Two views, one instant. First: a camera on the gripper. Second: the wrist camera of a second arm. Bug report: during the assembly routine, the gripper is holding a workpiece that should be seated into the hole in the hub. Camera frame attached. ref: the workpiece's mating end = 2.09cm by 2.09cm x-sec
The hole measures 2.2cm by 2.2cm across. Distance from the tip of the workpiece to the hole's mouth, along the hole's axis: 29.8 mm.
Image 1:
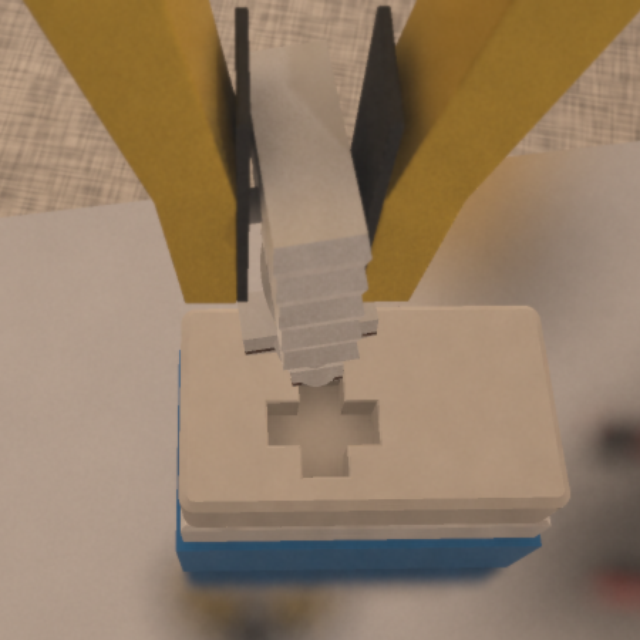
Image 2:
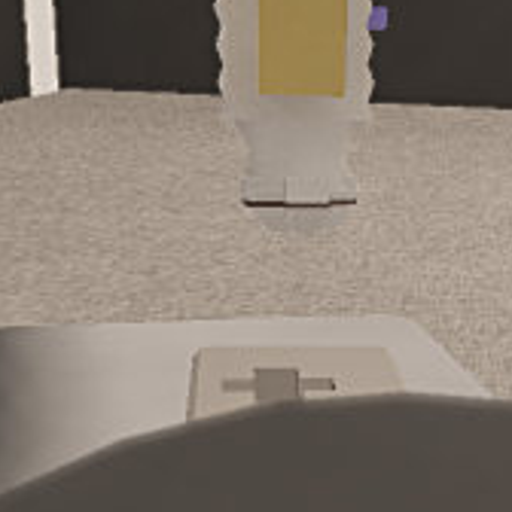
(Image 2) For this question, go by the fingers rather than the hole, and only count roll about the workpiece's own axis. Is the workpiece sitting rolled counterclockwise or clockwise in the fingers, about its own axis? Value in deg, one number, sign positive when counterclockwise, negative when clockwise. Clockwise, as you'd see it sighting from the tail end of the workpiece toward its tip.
6.6
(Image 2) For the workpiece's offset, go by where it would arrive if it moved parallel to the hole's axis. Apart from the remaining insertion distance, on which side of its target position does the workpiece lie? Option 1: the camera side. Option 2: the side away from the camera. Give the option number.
2
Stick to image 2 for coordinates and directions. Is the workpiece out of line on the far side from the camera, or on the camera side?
On the far side from the camera, 5.4 mm.
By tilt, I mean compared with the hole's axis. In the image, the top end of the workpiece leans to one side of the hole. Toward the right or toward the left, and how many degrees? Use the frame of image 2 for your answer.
Toward the left, 2.0°
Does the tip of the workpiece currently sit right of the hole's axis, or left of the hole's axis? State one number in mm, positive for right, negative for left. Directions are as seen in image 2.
4.6
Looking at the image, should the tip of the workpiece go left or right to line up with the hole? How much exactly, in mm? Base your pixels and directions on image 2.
4.6 mm left
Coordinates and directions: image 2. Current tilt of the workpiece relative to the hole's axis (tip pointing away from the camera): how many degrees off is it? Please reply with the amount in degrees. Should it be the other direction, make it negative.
-5.1
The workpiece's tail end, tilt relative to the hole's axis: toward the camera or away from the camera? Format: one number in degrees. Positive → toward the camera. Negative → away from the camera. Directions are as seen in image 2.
-5.1
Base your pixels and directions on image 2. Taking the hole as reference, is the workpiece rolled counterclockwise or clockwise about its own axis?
Counterclockwise
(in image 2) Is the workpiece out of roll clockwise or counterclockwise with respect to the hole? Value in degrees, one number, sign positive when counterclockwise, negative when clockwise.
6.5
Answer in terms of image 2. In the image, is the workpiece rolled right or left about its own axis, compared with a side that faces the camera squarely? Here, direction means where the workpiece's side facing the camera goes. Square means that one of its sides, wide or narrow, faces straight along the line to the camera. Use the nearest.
Right
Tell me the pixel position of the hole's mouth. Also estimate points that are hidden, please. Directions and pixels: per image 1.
(323, 422)
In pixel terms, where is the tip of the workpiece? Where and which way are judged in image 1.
(307, 334)
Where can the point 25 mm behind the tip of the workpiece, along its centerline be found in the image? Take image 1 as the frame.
(304, 260)
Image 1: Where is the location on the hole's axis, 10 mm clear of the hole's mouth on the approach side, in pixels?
(328, 404)
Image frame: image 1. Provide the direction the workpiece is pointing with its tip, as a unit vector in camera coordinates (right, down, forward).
[0.09, 0.35, 0.93]
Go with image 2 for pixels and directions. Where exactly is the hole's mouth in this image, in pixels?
(277, 383)
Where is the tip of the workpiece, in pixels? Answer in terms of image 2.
(300, 229)
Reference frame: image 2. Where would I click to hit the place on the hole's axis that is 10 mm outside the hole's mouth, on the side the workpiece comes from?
(276, 334)
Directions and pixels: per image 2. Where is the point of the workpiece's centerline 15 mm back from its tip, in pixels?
(297, 150)
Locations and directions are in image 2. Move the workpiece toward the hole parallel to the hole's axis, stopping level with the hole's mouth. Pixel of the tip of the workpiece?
(300, 375)
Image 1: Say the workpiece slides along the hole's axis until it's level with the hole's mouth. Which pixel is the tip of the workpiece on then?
(295, 400)
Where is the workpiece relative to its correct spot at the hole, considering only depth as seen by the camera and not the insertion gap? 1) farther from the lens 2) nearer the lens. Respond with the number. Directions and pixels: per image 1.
1
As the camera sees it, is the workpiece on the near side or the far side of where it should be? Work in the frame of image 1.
the far side
